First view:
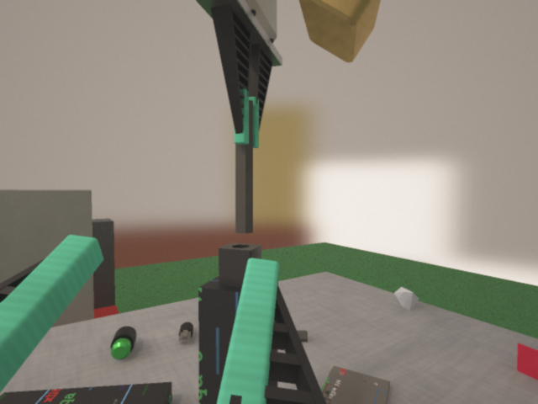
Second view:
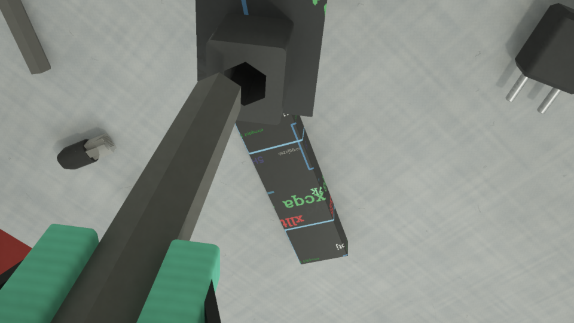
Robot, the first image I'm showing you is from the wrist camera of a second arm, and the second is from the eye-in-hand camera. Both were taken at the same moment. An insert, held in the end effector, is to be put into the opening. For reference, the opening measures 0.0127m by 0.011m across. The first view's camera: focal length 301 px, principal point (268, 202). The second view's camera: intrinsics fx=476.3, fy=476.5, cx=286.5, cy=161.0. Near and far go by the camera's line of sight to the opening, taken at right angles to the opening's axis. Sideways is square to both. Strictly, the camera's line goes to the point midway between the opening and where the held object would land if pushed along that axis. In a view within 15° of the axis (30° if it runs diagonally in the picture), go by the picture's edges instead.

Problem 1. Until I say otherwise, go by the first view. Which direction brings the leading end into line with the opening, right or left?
Left

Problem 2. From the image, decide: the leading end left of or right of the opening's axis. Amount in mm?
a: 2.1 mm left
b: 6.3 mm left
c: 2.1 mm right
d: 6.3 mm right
c

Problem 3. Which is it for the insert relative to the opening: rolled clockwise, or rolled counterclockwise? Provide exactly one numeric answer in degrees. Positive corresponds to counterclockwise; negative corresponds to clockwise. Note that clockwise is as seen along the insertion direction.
0

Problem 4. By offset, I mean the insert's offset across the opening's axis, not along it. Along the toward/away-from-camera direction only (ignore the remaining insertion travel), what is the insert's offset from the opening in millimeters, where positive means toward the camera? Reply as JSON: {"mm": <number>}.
{"mm": -4.5}

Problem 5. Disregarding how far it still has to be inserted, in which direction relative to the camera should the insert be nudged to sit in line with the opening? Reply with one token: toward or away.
toward
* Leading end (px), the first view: (244, 232)
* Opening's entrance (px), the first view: (240, 246)
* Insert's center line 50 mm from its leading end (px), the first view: (244, 155)
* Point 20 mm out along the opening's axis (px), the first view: (240, 215)
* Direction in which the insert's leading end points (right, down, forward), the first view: [0.00, 1.00, 0.04]
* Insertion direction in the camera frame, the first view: [0.00, 1.00, 0.04]
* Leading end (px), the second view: (219, 95)
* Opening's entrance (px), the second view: (244, 84)
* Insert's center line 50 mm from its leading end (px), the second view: (152, 232)
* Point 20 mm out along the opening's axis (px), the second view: (229, 121)
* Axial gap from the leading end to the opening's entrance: 8.3 mm
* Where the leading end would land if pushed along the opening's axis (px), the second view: (226, 81)
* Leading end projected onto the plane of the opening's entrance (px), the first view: (244, 245)
